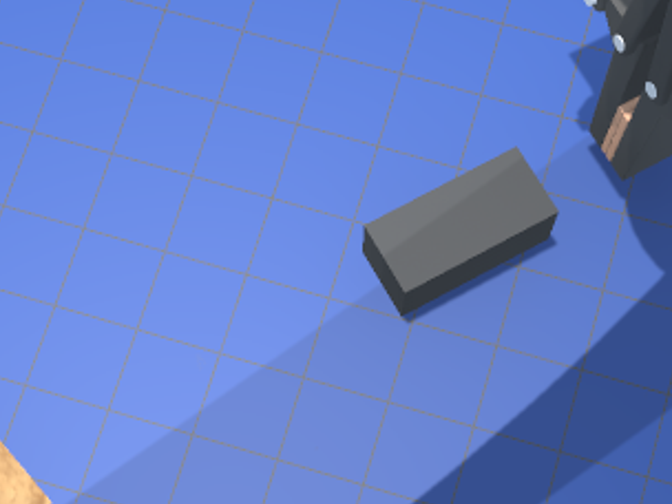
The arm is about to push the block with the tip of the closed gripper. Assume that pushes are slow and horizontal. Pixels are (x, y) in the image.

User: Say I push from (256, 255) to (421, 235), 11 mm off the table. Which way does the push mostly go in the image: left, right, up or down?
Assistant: right

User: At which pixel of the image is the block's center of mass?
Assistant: (458, 232)

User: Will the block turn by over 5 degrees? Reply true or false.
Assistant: false
